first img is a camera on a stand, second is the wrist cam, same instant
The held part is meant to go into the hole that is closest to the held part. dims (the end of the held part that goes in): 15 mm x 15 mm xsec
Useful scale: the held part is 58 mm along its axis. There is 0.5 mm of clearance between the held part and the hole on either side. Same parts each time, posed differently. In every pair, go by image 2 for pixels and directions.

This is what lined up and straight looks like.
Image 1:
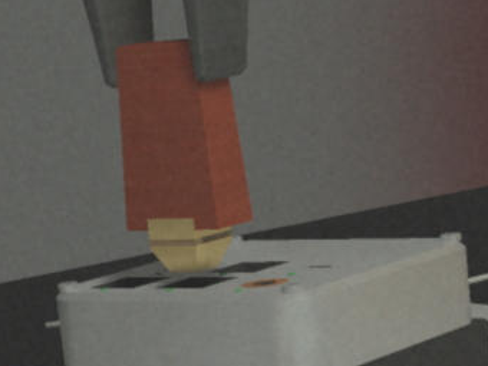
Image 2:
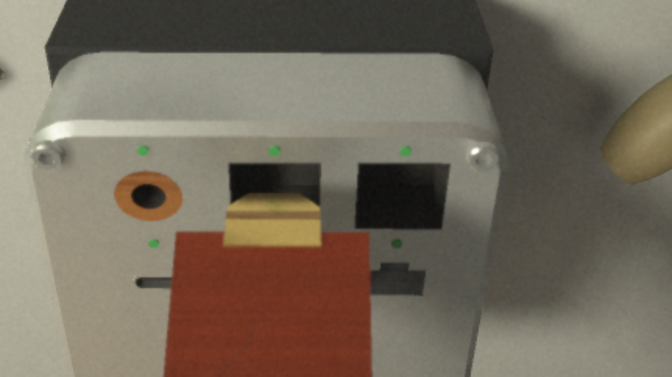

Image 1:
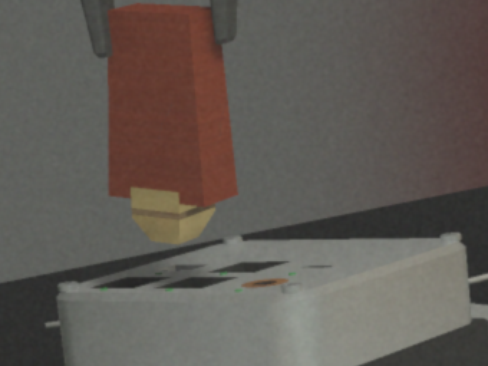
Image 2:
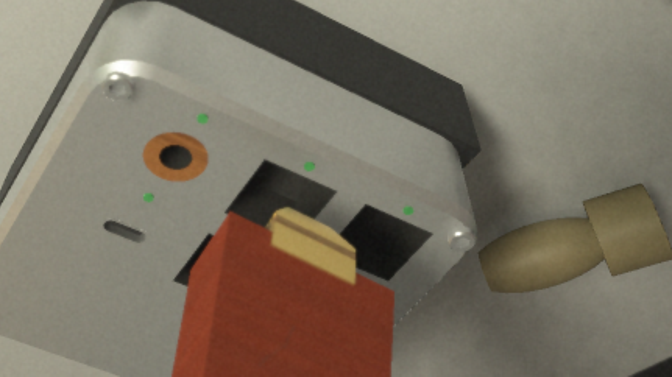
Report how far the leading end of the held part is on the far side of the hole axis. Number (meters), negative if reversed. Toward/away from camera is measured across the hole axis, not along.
-0.005
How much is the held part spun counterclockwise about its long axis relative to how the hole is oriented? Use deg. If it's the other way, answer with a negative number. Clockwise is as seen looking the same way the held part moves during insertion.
2.0
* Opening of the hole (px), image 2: (280, 202)
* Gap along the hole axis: 0.012 m
